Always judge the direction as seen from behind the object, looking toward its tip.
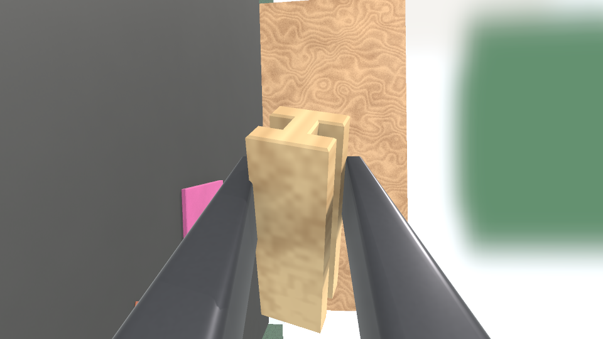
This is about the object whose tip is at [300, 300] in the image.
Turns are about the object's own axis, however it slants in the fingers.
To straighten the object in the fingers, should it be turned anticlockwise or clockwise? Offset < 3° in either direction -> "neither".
anticlockwise
